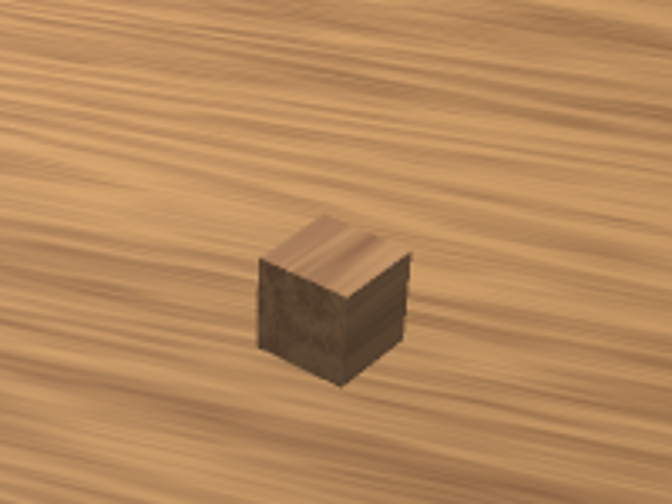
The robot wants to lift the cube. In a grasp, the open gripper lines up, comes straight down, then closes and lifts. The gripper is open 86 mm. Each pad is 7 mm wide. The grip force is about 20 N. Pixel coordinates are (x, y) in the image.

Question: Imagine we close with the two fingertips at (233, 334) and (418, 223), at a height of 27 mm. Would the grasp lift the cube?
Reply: Yes
